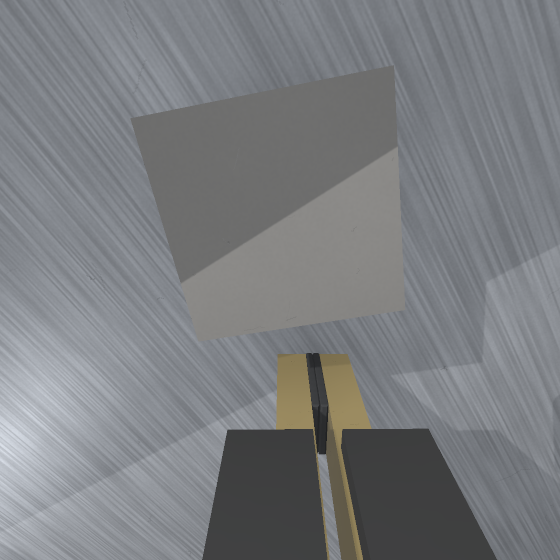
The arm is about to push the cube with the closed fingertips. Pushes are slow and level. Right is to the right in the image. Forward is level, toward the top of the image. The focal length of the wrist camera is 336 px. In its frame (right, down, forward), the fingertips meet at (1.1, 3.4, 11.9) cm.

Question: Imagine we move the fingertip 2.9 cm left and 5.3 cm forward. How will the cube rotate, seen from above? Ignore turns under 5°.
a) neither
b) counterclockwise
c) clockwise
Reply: c
